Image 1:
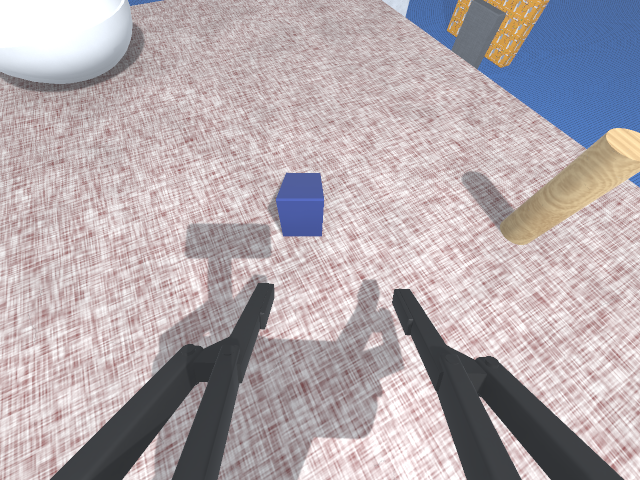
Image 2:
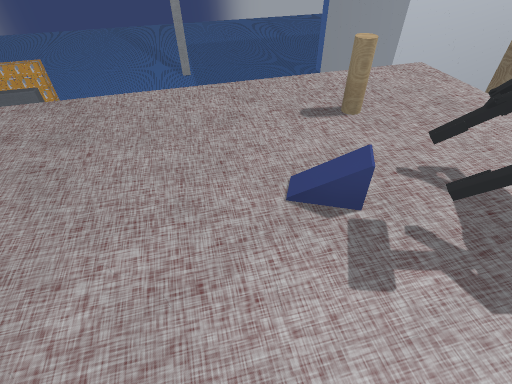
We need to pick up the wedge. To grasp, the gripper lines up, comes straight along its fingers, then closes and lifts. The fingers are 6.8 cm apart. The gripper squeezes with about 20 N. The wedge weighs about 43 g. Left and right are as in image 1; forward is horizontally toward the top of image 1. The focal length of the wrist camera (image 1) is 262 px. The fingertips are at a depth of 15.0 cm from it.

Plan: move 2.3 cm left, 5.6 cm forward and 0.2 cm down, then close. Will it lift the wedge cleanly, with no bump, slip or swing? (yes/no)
yes

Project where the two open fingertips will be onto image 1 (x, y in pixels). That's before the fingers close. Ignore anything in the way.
(247, 212) and (346, 216)

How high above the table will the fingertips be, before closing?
3.0 cm

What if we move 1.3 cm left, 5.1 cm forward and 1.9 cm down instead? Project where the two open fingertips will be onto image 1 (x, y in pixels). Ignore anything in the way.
(266, 230) and (358, 234)

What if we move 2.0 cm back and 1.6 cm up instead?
(266, 321) and (407, 327)
